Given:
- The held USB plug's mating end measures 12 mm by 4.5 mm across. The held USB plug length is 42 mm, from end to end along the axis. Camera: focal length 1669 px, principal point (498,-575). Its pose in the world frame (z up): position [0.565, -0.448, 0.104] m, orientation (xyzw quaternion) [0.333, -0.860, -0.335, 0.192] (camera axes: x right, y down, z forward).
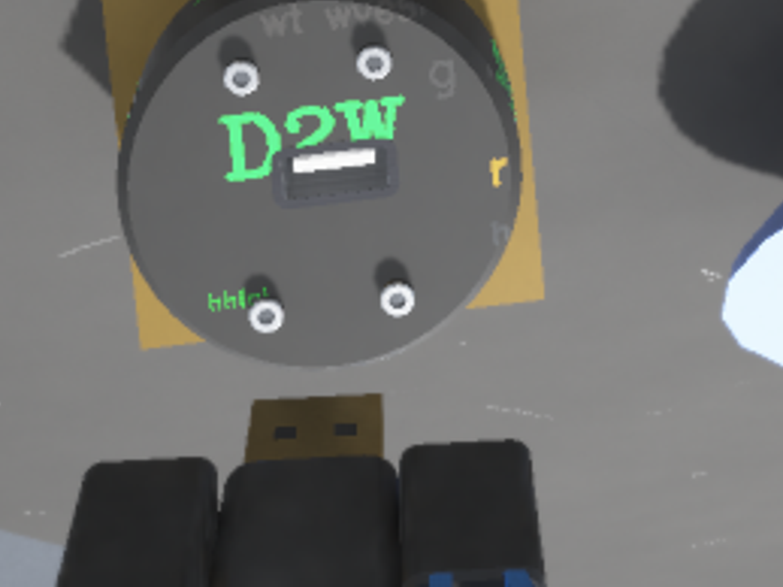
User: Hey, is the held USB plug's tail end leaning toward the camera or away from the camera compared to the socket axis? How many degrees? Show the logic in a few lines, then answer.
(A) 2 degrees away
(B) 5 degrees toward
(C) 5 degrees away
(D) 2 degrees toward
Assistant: If it were straight, the held USB plug would be seen about 35° from end-on
It's seen about 30° from end-on
Its tail end leans 35 - 30 = 5° toward the camera, so its tip points away from the camera
So: B
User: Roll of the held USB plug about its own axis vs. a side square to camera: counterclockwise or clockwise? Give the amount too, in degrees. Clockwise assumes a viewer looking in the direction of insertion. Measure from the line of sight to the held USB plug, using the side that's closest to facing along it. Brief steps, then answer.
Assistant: Across its tip, its midline runs from (252,423) to (384,416)
Square to the camera, that would run from (252,417) to (383,422)
So it's rolled about 5° counterclockwise
So: Counterclockwise, 5 degrees
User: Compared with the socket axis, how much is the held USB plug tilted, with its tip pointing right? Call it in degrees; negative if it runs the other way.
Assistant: 0
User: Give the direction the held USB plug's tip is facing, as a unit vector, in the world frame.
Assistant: [-0.51, 0.50, -0.70]
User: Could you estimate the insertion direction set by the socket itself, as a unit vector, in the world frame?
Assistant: [-0.47, 0.45, -0.76]
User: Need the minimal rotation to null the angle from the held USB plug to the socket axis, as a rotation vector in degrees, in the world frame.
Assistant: [-4, -4, 0]
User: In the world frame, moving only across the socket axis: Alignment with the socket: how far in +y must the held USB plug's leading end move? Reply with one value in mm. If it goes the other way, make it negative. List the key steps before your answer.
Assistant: Move right ≈ 0.1 mm, along [-0.77, -0.63, 0.10]
Move away from the camera ≈ 0.7 mm, along [-0.44, 0.63, 0.64]
y: 0.1 × -0.63 + 0.7 × 0.63 = 0.4 mm
So: 0.4
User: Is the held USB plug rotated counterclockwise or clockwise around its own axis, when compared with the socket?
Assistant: Clockwise
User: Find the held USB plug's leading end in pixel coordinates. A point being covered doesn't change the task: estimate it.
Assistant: (318,419)
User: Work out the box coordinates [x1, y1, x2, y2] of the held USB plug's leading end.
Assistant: [252, 391, 384, 448]
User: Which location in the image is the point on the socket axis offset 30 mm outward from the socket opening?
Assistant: (325,329)
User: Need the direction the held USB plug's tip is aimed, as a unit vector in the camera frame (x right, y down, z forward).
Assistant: [-0.06, 0.02, 1.00]
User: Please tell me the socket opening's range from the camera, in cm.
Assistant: 21.7 cm
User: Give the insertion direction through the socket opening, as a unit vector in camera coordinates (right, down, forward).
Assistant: [-0.07, -0.08, 0.99]
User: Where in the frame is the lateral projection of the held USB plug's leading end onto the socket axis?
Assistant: (319,426)
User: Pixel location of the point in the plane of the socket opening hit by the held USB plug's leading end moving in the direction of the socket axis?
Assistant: (334,167)
